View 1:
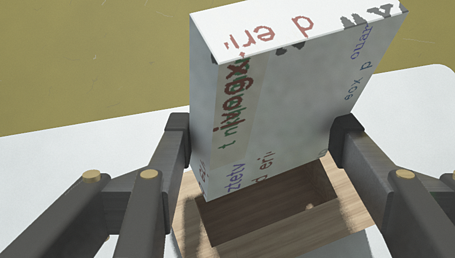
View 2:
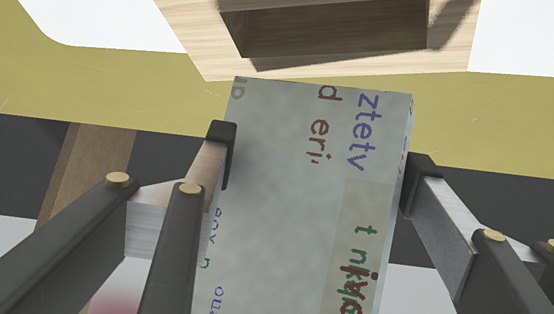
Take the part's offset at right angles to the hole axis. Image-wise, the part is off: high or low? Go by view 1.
High
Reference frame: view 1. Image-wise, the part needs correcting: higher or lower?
Lower
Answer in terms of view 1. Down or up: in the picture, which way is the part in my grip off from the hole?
up
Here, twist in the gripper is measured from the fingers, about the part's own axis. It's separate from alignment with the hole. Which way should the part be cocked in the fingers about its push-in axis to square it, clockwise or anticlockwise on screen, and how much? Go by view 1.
clockwise, 24°
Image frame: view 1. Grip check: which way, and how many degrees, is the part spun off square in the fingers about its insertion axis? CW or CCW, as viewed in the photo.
CCW 24°
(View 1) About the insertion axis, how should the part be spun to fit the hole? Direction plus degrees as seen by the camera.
CW 3°
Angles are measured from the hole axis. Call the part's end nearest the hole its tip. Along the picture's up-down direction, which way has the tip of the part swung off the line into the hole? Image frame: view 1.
Downward
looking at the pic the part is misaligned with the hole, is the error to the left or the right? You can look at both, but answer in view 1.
to the left
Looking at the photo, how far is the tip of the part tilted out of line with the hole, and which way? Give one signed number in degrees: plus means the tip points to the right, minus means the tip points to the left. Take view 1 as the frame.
-5°
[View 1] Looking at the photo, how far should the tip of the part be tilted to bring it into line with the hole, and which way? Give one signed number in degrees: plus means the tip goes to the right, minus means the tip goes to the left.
5°
